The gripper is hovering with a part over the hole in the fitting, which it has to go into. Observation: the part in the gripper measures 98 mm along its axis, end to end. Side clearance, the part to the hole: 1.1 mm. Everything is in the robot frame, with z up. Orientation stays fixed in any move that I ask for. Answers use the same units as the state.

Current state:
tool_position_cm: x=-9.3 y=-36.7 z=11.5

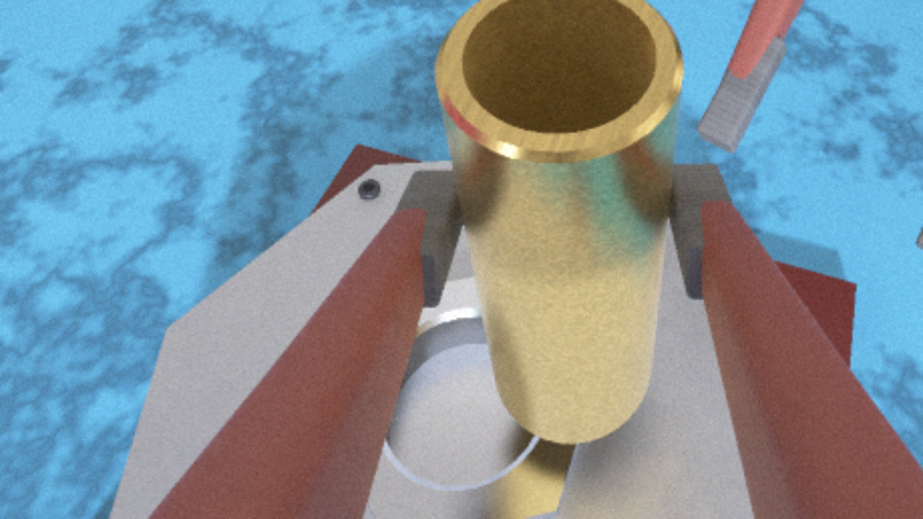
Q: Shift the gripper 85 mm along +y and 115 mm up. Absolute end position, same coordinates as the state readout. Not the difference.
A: x=-9.3 y=-28.2 z=23.0
